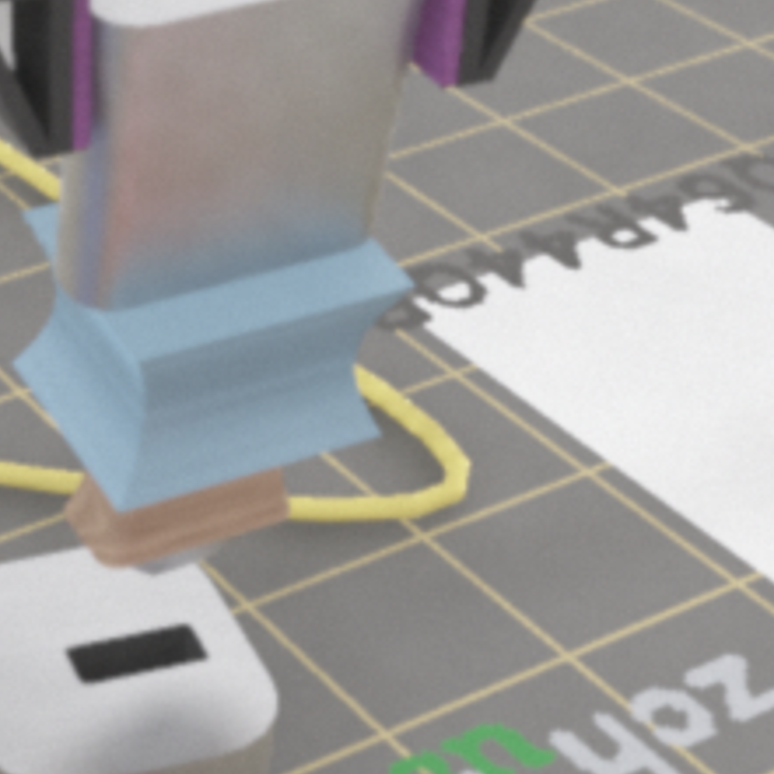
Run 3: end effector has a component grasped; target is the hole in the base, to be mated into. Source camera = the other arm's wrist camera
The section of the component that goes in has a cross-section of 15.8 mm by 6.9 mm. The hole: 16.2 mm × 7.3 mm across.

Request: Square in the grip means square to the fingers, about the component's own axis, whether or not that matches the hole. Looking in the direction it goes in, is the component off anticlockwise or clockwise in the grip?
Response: anticlockwise
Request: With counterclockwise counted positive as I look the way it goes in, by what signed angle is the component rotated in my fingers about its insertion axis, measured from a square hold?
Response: 7°
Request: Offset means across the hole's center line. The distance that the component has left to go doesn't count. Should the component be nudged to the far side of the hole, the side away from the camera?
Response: No
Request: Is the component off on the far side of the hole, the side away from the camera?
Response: Yes
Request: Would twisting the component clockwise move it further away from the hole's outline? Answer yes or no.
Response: No
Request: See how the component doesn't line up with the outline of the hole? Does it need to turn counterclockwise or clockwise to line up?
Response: clockwise
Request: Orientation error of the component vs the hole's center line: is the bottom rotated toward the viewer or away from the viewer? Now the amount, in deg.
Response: 6 deg away
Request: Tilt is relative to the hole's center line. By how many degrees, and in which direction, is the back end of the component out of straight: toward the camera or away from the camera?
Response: 6°, toward the camera
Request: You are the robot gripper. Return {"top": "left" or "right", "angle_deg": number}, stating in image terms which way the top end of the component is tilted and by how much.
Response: {"top": "right", "angle_deg": 3}
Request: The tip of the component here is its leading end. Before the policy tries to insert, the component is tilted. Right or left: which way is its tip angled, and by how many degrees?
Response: Left, 3 degrees
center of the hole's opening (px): (136, 653)
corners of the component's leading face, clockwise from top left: (139, 560), (190, 545), (202, 561), (150, 577)
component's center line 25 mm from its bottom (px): (194, 395)
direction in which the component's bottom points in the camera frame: [-0.02, 0.66, 0.75]
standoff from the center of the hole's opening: 11.2 mm
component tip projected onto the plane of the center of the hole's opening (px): (165, 634)
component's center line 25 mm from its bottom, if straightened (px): (182, 379)
